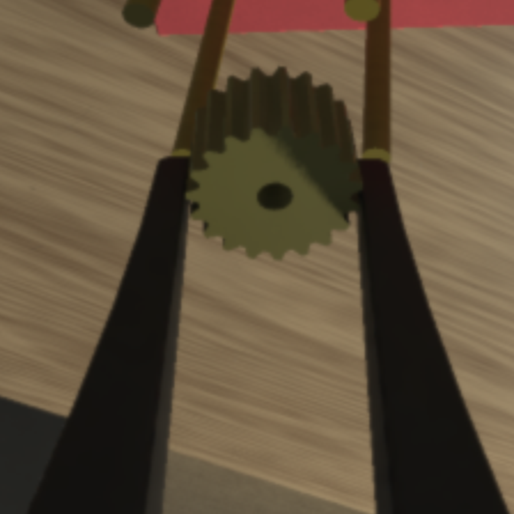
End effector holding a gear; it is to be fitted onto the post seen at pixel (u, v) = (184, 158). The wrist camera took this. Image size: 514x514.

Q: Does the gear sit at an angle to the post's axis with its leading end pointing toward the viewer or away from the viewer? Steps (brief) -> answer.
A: Leading end at [271, 131]
10 mm back along its center line: [273, 172]
If it were straight, that would be at [264, 180]
The difference has a component of 8.4 px toward the viewer
At about 3.88 px/mm, that's 8.4 / 3.88 = 2.2 mm
Its back end leans asin(2.2 / 10) = 13° that way, so its leading end points away from the viewer
Answer: away

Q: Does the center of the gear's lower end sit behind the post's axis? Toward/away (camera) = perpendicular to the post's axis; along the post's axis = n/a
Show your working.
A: Leading end at [271, 131], post at [184, 158]
Gap along the axis ≈ 4.8 mm
Pushed straight on, it lands at [275, 110]
Its miss has a component of 64.3 px toward the viewer
Scale that way ≈ 3.54 px/mm
Offset = 64.3 / 3.54 = 18.2 mm
Answer: no

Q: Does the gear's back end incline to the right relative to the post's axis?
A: yes
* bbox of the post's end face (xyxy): [170, 149, 198, 167]
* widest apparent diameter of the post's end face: 29 px
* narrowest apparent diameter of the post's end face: 18 px
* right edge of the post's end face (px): [198, 161]
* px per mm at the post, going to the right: 5.3
